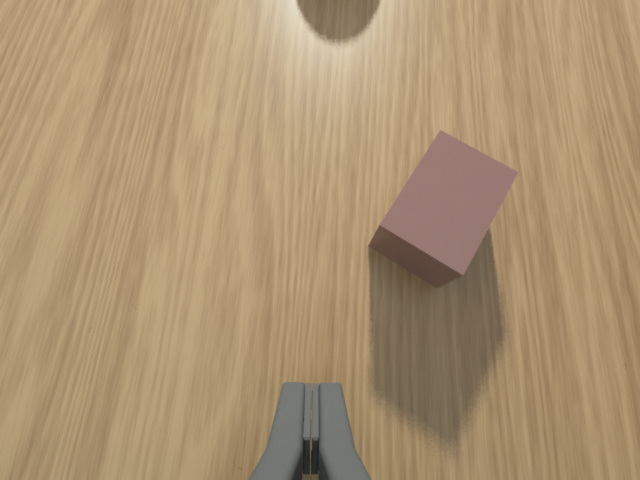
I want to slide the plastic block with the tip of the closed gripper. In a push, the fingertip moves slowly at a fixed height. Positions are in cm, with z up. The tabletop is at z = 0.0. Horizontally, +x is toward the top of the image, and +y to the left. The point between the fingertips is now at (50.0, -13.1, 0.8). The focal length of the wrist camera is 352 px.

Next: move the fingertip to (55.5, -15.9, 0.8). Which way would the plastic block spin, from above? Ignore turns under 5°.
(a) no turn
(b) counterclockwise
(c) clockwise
c
